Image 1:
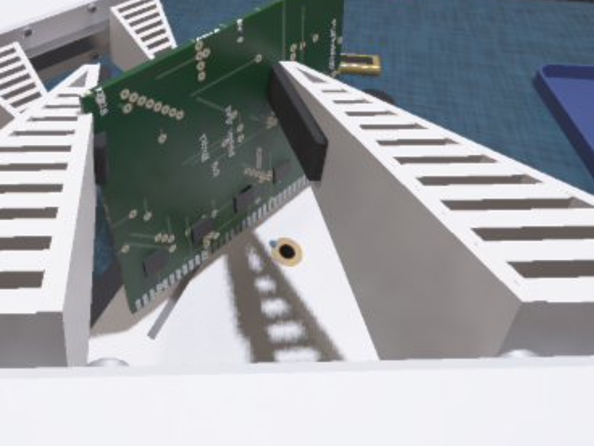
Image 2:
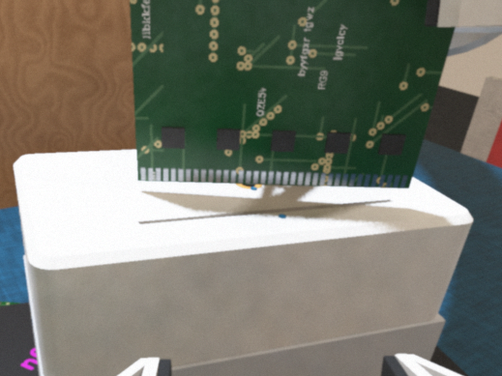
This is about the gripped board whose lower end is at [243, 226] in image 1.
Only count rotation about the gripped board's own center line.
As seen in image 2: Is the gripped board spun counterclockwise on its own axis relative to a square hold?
Yes

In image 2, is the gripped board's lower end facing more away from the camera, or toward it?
Away
